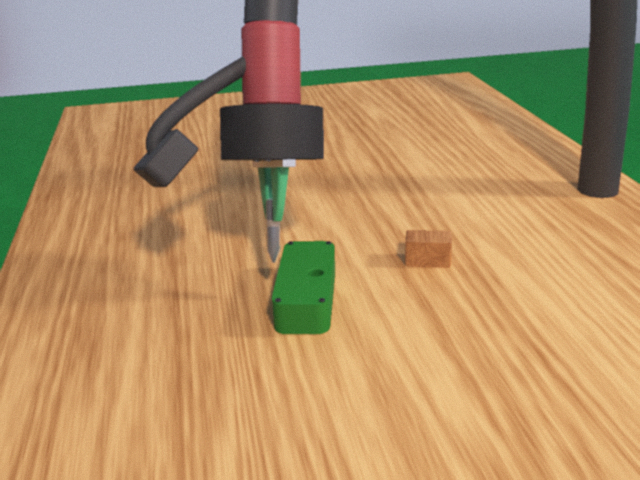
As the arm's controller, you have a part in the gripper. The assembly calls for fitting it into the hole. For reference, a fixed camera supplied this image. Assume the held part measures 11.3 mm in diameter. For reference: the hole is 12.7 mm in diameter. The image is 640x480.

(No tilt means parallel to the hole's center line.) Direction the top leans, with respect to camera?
Away from the camera.
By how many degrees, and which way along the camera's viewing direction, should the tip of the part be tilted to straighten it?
20.7° away from the camera
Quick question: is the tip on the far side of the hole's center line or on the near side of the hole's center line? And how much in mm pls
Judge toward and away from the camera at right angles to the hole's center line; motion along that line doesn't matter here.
11.5 mm to the far side
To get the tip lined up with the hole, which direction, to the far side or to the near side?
Near side
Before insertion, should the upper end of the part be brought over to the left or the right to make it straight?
left
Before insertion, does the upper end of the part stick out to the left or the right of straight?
right
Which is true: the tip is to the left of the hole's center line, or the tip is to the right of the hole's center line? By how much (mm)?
34.0 mm left
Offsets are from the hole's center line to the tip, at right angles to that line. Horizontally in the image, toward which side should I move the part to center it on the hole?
The right.
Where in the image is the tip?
x=273, y=262
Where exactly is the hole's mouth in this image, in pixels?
x=315, y=272
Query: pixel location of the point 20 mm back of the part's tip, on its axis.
x=273, y=238
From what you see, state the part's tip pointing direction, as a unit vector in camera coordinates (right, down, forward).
[0.01, 1.00, 0.10]
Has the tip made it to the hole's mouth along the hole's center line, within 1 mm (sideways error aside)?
No
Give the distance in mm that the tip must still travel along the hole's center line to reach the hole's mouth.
5.4 mm
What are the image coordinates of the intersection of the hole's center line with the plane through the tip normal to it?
x=315, y=266
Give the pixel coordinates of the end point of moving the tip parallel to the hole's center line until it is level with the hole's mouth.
x=274, y=268
